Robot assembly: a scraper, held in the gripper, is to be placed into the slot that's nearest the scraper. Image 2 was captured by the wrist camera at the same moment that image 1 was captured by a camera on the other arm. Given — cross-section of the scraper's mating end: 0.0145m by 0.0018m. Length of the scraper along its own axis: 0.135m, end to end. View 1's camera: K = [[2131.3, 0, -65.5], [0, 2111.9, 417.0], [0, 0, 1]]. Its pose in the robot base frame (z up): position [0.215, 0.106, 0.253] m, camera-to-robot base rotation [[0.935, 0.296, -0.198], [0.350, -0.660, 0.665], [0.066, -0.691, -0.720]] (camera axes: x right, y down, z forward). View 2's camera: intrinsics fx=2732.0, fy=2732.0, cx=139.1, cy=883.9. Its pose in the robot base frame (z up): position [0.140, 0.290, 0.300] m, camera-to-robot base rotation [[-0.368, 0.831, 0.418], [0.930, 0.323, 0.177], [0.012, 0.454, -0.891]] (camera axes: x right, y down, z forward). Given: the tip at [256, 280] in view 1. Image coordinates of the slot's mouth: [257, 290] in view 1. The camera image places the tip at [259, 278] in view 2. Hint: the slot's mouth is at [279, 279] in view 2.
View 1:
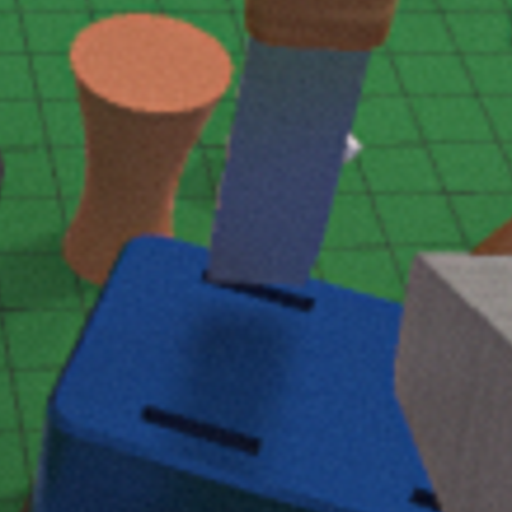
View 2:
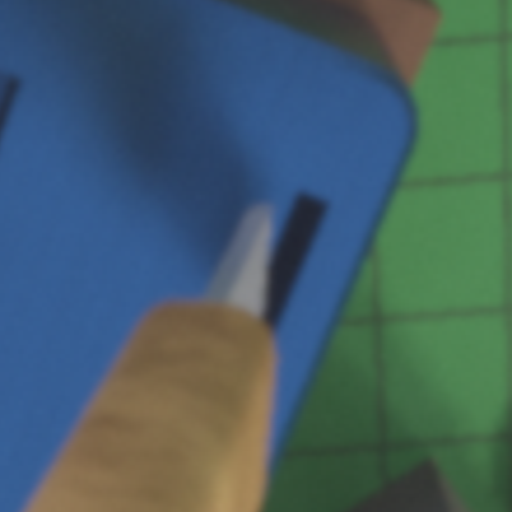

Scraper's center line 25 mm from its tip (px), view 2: [231, 342]
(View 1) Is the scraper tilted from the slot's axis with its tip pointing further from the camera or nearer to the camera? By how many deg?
9° further
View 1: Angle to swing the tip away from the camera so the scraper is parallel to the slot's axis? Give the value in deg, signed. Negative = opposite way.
-9
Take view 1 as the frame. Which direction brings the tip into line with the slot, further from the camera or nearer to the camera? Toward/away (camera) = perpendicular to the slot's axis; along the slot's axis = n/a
Further
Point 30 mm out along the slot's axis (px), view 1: [298, 119]
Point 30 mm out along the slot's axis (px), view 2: [301, 375]
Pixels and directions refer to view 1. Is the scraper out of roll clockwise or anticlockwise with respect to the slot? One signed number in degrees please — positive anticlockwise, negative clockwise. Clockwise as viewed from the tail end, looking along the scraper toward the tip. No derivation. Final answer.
17
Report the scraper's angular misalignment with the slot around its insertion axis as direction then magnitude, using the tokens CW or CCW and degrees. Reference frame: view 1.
CCW 17
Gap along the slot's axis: 3.6 mm
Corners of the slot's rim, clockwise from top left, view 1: [204, 267], [316, 299], [310, 314], [198, 281]
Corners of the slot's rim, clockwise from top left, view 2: [297, 189], [331, 202], [261, 366], [229, 353]
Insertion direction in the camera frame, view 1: [-0.07, 0.69, 0.72]
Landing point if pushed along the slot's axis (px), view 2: [257, 268]
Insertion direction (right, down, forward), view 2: [-0.01, -0.45, 0.89]
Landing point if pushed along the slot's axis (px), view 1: [251, 300]
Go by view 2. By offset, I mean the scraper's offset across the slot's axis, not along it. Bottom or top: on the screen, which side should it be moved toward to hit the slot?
bottom
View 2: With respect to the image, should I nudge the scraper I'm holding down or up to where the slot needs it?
down
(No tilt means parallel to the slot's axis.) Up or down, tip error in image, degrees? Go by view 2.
Down 3°
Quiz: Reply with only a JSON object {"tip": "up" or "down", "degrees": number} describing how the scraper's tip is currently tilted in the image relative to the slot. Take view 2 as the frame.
{"tip": "down", "degrees": 3}
